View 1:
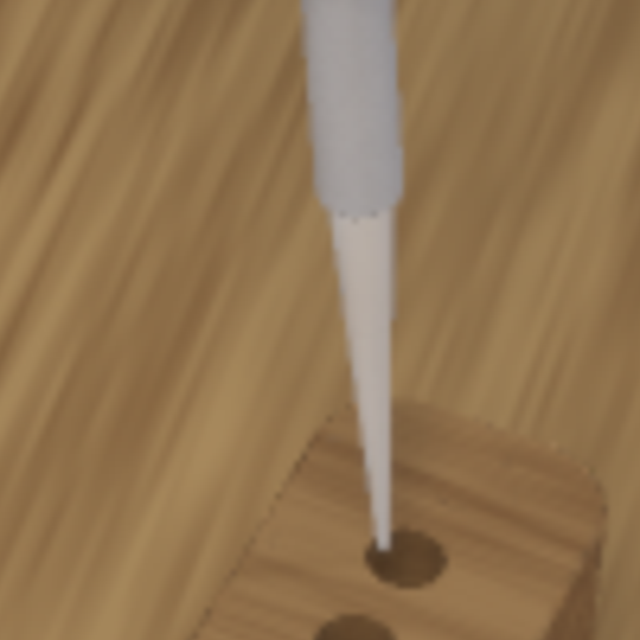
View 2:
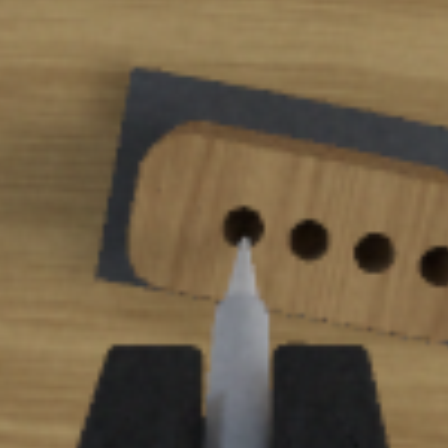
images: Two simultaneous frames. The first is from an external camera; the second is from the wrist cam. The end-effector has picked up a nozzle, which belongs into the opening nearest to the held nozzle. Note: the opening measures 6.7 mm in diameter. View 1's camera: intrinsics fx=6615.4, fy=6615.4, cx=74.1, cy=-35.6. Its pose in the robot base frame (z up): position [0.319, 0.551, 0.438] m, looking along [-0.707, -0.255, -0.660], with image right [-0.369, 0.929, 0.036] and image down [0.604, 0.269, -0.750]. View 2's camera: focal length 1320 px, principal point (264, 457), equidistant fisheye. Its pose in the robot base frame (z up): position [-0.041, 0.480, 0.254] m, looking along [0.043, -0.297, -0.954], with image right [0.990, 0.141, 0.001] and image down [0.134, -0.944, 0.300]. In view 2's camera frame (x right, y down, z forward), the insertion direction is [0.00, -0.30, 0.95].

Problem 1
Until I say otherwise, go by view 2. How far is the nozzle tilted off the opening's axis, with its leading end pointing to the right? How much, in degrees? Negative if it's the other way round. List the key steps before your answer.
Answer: Leading end at (244, 240)
50 mm back along its center line: (240, 346)
If it were straight, that would be at (238, 299)
The difference has a component of 1.9 px to the right
At about 8.35 px/mm, that's 1.9 / 8.35 = 0.2 mm
Its rear end leans asin(0.2 / 50) = 0° that way
Answer: 0

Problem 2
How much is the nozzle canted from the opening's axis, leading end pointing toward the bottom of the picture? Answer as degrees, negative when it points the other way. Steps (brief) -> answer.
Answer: Leading end at (244, 240)
50 mm back along its center line: (240, 346)
If it were straight, that would be at (238, 299)
The difference has a component of 47.2 px toward the bottom of the picture
At about 8.17 px/mm, that's 47.2 / 8.17 = 5.8 mm
Its rear end leans asin(5.8 / 50) = 7° that way, so its leading end points toward the top of the picture
Answer: -7

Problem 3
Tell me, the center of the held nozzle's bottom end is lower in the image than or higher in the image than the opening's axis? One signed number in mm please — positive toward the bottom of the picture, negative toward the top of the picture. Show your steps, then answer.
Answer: Leading end at (244, 240), opening at (243, 227)
Gap along the axis ≈ 1.3 mm
Pushed straight in, it lands at (244, 239)
Its miss has a component of 12.1 px toward the bottom of the picture
Scale that way ≈ 6.29 px/mm
Offset = 12.1 / 6.29 = 1.9 mm
Answer: +1.9
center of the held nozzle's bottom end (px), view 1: (383, 545)
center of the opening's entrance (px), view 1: (406, 558)
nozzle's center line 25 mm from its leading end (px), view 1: (368, 320)
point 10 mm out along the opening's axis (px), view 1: (414, 472)
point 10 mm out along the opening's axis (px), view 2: (242, 236)
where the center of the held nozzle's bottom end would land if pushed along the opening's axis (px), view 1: (382, 556)

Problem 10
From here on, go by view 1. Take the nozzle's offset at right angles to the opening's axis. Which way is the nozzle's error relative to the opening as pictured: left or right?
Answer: Left

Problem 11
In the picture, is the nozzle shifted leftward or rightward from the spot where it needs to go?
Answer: It's shifted leftward.
